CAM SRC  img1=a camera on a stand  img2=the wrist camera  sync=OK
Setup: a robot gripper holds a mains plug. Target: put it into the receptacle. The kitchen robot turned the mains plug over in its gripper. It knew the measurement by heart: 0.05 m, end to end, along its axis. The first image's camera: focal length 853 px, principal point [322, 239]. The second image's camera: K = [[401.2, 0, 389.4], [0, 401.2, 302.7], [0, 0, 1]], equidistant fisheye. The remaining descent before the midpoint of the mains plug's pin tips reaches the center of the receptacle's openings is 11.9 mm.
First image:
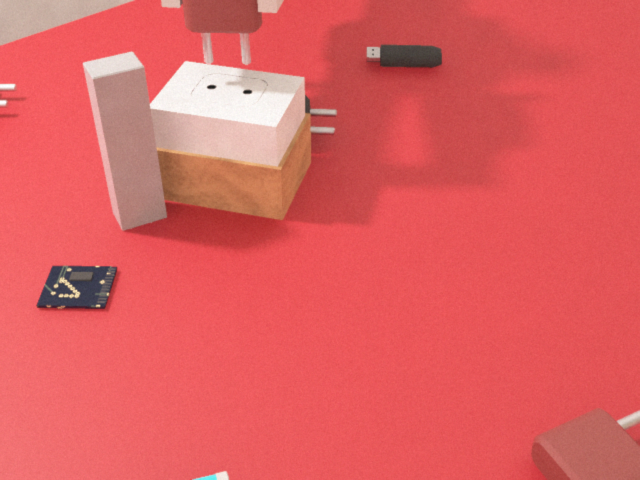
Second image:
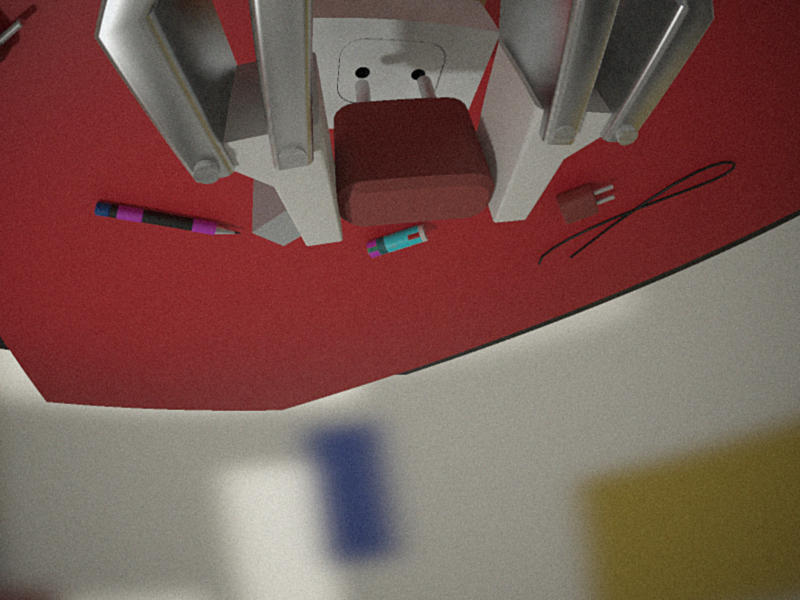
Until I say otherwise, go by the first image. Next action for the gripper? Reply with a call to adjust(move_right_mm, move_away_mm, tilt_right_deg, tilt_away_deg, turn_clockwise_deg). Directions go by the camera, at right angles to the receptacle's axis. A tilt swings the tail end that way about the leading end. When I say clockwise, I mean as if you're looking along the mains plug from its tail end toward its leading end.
adjust(-0.3, -5.8, 1, -4, 9)
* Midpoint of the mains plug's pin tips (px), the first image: [227, 62]
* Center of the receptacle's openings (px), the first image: [229, 89]
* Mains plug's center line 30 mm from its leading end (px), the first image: [221, 3]
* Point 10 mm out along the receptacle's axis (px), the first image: [228, 71]
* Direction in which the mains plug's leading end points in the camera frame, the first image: [0.03, 0.81, 0.59]
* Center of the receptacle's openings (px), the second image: [390, 73]
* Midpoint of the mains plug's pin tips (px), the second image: [393, 81]
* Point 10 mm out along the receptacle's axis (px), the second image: [395, 91]
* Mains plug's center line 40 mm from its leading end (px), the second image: [412, 175]
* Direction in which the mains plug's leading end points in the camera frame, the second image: [-0.11, -0.91, 0.39]
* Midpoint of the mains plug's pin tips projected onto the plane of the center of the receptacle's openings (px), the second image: [387, 60]
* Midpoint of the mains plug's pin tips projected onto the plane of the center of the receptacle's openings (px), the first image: [229, 83]
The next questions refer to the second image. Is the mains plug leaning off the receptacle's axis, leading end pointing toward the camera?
No
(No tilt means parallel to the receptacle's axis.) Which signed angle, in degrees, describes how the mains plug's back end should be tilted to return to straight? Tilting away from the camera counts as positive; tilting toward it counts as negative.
+4°
